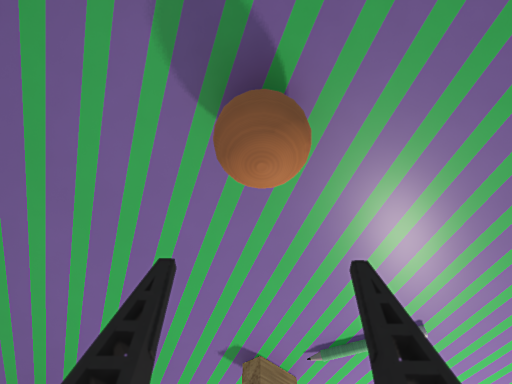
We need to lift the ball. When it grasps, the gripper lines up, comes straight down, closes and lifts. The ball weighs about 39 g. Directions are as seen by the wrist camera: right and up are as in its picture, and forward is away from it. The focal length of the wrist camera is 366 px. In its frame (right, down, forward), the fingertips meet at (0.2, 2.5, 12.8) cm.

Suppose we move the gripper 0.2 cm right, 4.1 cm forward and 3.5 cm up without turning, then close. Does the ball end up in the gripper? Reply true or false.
false

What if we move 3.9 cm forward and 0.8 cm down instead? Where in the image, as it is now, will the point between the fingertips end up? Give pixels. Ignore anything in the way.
(261, 265)

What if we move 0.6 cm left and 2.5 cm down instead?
(245, 335)

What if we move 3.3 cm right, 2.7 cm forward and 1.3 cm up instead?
(338, 220)

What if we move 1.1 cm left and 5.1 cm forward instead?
(238, 243)

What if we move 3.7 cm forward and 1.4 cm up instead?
(261, 217)

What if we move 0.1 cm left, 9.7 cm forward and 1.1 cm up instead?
(258, 214)

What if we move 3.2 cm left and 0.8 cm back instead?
(164, 268)

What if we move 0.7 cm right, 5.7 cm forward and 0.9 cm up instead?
(273, 223)
